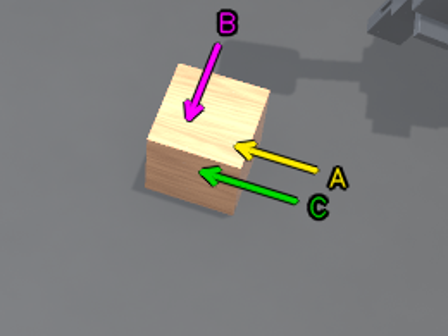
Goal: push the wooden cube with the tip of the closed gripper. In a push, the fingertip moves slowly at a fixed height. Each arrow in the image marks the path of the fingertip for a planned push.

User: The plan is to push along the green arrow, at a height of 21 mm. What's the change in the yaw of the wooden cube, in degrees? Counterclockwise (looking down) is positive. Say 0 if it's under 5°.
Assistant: -31
